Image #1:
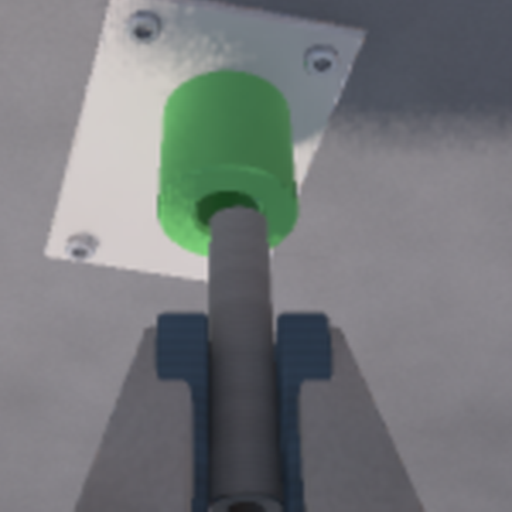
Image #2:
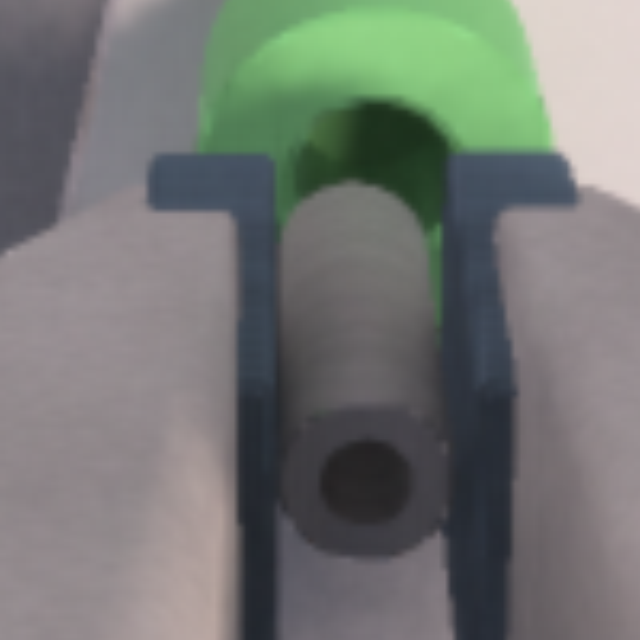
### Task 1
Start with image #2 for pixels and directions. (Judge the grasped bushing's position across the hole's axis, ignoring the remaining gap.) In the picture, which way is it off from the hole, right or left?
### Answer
left

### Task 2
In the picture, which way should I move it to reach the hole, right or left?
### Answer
right

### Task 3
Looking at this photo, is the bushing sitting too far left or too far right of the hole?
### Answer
It's sitting too far left.

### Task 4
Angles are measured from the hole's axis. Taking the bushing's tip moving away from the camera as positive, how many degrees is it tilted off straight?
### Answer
3.5°

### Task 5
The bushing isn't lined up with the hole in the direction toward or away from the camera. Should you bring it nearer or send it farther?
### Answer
Nearer
